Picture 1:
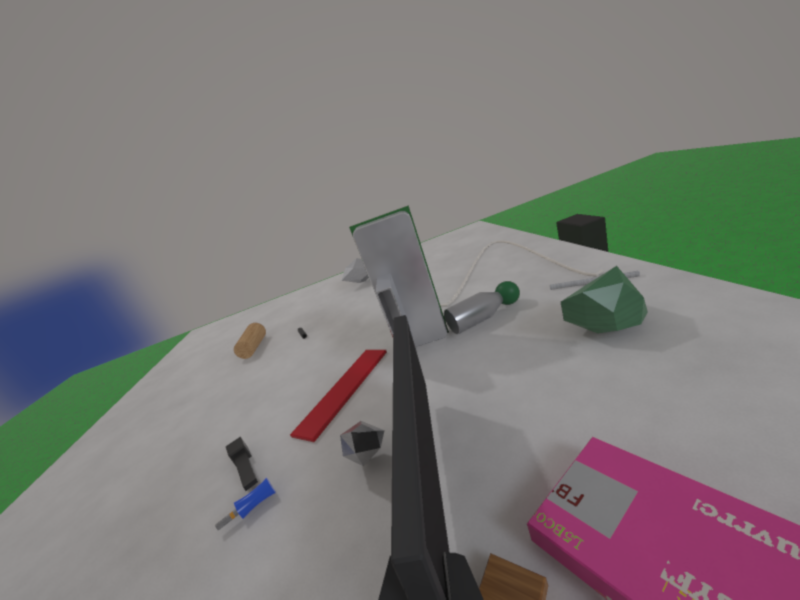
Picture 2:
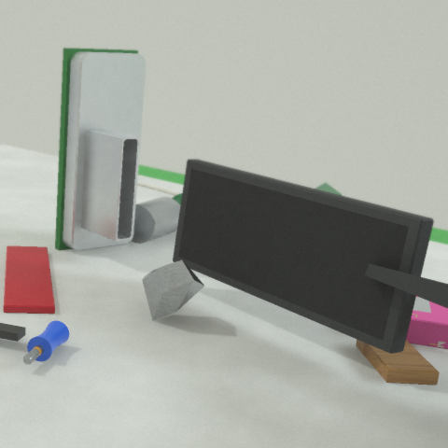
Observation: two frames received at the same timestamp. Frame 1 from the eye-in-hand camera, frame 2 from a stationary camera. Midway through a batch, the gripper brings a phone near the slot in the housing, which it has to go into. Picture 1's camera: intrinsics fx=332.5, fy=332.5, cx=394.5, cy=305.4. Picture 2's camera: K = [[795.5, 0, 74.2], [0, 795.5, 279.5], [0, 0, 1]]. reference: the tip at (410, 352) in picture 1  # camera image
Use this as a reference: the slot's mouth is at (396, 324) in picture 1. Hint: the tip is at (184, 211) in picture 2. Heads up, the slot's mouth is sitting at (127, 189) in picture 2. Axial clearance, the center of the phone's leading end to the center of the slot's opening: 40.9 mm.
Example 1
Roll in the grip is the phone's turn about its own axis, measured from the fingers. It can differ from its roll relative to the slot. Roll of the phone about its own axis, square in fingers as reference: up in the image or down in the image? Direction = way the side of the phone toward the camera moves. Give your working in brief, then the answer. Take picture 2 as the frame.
Across its tip, its midline runs from (177, 259) to (192, 160)
Square in the fingers, that would run from (167, 258) to (202, 162)
So it's rolled about 15° down in the image
=> down

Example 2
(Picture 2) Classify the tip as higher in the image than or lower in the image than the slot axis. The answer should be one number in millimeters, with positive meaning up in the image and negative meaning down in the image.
-1.8

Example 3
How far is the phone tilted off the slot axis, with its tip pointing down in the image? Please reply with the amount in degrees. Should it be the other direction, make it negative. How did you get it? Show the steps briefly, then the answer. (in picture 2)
Tip at (184, 211)
50 mm back along its center line: (252, 233)
If it were straight, that would be at (254, 232)
The difference has a component of 1.6 px down in the image
At about 2.09 px/mm, that's 1.6 / 2.09 = 0.8 mm
Its tail end leans asin(0.8 / 50) = 1° that way, so its tip points up in the image
=> -1

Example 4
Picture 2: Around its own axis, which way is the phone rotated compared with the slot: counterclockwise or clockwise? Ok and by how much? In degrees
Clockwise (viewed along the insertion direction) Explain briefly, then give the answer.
Across its tip, its midline runs from (177, 259) to (192, 160)
Matched to the slot, that would run from (180, 259) to (189, 160)
So it's rolled about 4° clockwise
=> 4° clockwise

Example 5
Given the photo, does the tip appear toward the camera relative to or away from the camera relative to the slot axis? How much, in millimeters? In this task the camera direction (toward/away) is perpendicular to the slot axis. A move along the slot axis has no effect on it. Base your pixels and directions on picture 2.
8.0 mm away

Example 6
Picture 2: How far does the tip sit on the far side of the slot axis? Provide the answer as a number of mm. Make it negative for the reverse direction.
8.0

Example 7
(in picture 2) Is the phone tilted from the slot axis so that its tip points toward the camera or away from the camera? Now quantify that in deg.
1° away
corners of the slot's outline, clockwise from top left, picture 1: (377, 293), (390, 288), (413, 352), (402, 356)
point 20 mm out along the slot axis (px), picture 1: (397, 336)
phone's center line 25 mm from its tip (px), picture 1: (412, 375)
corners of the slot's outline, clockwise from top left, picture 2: (123, 139), (137, 138), (130, 237), (117, 239)
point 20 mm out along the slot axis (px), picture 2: (150, 196)
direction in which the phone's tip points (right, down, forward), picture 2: [-0.54, -0.29, 0.79]
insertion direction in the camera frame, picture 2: [-0.56, -0.28, 0.78]
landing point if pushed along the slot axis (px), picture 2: (136, 196)
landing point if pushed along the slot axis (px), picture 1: (406, 325)

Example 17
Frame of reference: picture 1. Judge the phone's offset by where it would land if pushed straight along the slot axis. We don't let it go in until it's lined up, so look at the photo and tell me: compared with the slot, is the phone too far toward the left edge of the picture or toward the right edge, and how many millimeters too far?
Toward the right edge, 7.9 mm

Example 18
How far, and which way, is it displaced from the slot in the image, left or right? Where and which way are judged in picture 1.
7.9 mm right

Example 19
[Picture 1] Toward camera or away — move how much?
2.4 mm toward the camera.

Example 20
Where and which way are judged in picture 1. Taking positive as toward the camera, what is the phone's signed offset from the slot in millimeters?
-2.4 mm
